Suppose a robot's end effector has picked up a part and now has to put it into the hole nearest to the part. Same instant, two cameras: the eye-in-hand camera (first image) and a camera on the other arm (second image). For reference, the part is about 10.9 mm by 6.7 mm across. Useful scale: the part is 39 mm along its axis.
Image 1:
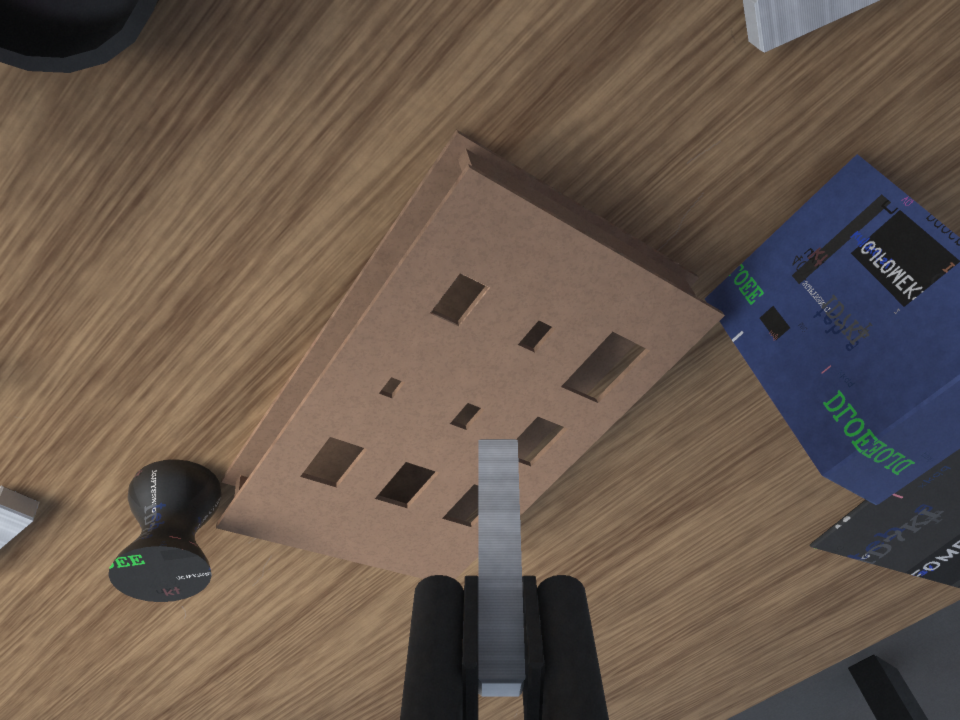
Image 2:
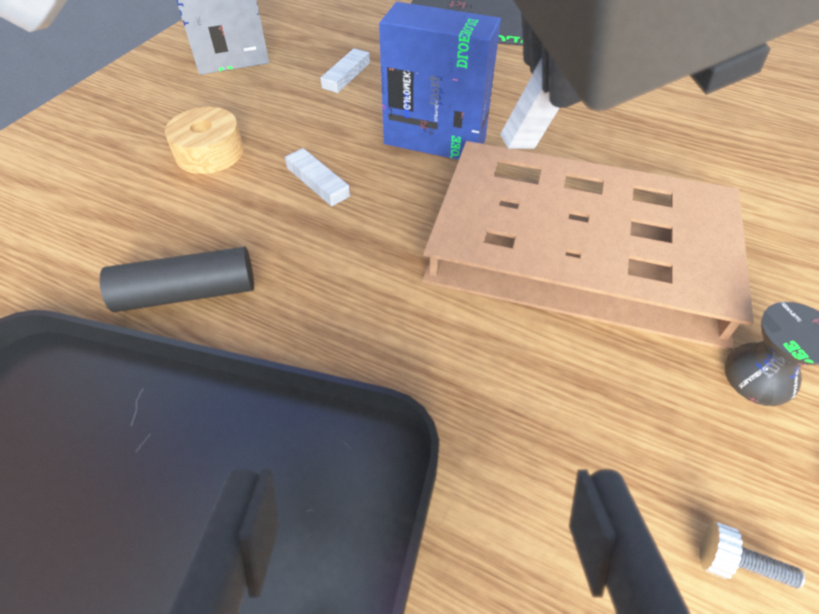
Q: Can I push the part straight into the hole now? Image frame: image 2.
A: Not yet. Tilt the part's rear end 17° left, pivoting on its tip. Roll it 36° clockwise, as seen from its rear end. Then push it straight in.
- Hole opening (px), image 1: (459, 300)
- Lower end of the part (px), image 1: (497, 452)
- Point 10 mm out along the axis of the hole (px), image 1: (466, 328)
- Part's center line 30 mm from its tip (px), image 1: (500, 626)
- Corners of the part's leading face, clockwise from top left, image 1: (481, 438), (514, 438), (512, 464), (481, 464)
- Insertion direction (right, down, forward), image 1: [-0.16, -0.65, 0.74]
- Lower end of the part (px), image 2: (516, 142)
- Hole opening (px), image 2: (499, 238)
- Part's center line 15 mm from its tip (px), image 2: (537, 106)
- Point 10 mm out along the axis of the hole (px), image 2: (503, 220)
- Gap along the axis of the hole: 45.7 mm
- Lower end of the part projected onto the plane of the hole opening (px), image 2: (499, 238)
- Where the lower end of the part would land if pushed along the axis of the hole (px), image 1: (460, 300)
